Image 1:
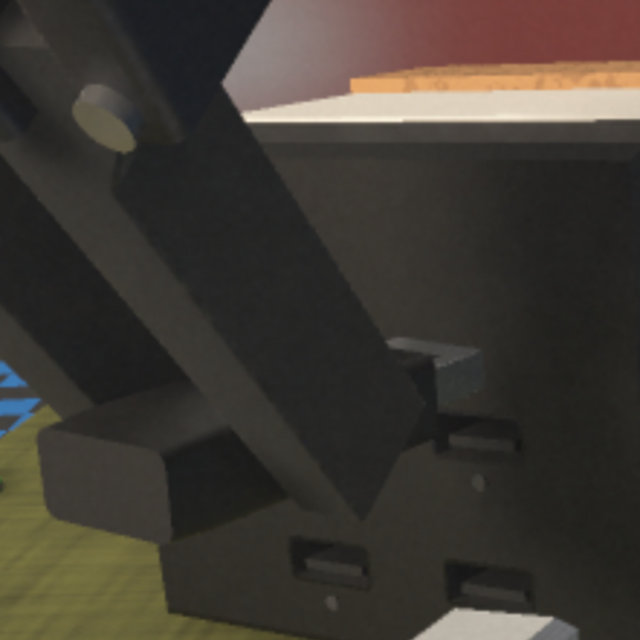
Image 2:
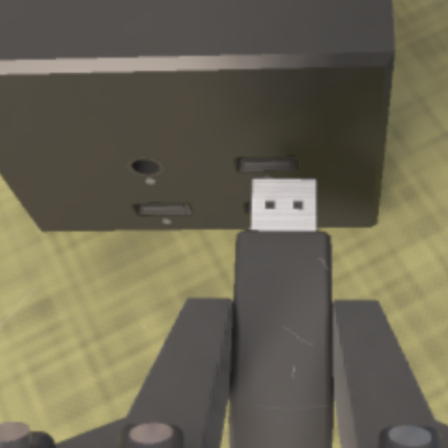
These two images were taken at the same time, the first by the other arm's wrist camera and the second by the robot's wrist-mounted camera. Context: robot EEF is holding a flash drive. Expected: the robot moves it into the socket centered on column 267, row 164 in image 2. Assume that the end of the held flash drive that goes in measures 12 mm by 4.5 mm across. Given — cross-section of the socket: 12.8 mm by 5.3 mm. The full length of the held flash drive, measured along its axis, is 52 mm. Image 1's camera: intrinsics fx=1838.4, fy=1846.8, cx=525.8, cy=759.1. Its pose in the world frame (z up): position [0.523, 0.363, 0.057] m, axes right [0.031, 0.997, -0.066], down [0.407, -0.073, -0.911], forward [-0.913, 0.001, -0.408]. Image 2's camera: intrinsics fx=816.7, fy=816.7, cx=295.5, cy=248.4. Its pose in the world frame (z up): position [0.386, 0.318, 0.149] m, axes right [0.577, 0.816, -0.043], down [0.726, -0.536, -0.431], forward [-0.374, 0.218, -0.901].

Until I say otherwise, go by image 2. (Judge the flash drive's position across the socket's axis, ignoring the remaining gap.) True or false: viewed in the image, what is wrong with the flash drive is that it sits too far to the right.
True
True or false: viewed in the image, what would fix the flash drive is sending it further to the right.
False
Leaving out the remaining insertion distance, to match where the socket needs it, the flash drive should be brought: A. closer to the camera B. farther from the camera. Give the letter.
B
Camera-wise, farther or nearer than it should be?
Nearer
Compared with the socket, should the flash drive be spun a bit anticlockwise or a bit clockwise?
anticlockwise
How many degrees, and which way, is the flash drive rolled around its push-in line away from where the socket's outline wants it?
3.6° clockwise.
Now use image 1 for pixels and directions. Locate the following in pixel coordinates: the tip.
(441, 362)
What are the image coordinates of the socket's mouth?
(477, 438)
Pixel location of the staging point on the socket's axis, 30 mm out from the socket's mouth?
(317, 506)
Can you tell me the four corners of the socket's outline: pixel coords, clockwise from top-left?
(432, 412), (519, 420), (522, 464), (436, 454)
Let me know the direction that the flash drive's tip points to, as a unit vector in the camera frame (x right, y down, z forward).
[0.56, -0.37, 0.74]
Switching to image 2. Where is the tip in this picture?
(284, 184)
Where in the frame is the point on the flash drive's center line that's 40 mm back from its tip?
(281, 390)
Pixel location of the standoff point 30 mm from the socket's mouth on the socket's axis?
(263, 297)
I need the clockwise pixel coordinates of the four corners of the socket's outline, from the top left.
(235, 158), (297, 157), (298, 170), (238, 171)
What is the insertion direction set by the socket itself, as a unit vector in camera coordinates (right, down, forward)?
[0.01, -0.90, 0.43]
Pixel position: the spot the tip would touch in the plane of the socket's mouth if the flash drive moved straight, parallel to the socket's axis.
(285, 132)
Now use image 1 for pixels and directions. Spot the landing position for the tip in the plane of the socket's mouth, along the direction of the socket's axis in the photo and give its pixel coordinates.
(500, 341)
